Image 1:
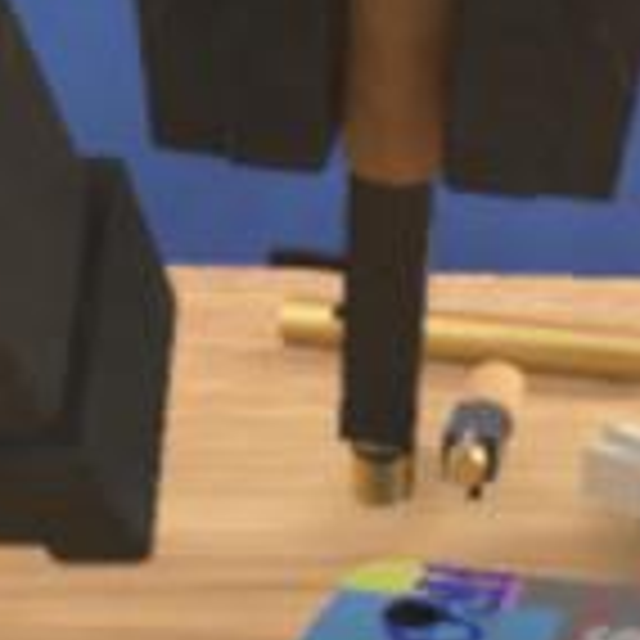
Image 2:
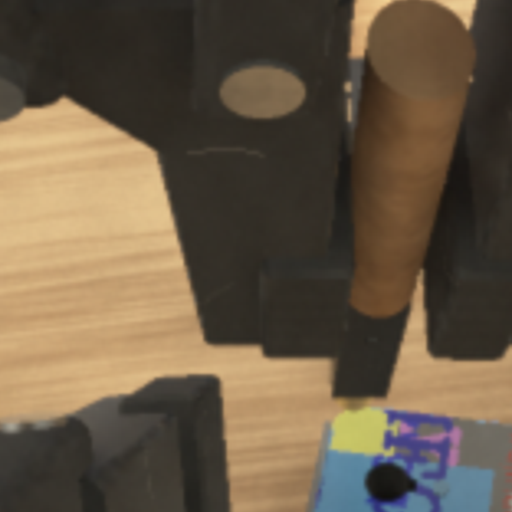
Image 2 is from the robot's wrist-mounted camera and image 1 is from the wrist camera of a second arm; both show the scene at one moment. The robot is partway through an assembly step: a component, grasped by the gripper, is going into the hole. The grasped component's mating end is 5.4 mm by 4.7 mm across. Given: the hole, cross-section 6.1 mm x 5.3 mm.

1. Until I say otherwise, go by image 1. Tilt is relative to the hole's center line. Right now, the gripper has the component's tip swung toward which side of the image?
Left

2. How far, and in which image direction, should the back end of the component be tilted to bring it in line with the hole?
4° to the left

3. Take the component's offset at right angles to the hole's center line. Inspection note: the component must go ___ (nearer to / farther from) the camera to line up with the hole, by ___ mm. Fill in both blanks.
Nearer to, 7.7 mm

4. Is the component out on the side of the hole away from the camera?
Yes

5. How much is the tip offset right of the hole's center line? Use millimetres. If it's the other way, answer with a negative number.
-2.8

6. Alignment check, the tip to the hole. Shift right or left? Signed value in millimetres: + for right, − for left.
2.8

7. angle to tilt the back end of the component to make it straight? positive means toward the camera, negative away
-12°

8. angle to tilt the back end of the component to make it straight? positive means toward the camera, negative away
-12°

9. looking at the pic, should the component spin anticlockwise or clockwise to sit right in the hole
clockwise

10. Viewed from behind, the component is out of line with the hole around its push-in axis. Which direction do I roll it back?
Clockwise
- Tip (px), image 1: (376, 492)
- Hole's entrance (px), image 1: (413, 613)
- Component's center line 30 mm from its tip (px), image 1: (395, 136)
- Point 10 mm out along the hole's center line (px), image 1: (411, 499)
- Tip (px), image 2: (352, 392)
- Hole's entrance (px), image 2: (387, 482)
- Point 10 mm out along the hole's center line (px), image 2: (387, 435)
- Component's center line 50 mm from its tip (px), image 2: (404, 132)
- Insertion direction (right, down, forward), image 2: [0.09, 0.53, 0.84]
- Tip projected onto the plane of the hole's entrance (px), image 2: (354, 429)
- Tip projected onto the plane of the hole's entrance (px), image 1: (378, 575)
